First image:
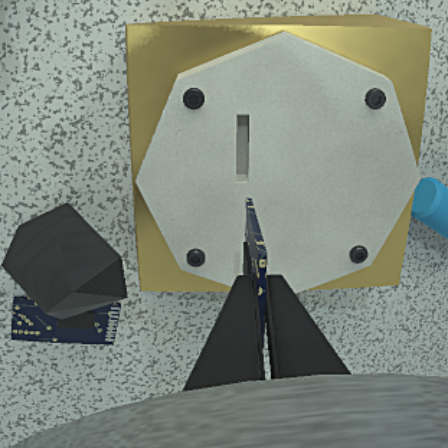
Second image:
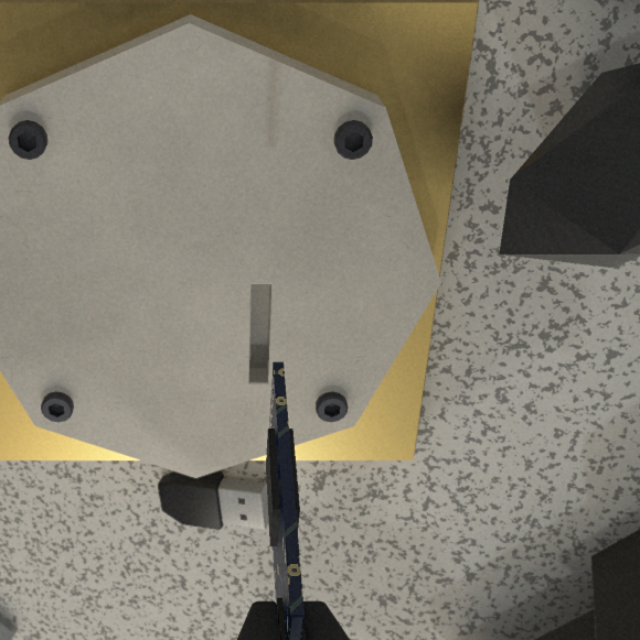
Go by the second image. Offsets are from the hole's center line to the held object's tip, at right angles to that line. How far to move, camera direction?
9.3 mm away from the camera.
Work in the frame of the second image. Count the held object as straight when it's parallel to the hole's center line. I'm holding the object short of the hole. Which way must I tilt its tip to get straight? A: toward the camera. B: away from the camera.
B
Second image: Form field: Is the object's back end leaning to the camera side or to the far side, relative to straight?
The back end leans 12° to the far side.
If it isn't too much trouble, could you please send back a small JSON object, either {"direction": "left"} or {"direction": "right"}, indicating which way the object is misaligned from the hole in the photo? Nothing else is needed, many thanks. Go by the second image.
{"direction": "right"}
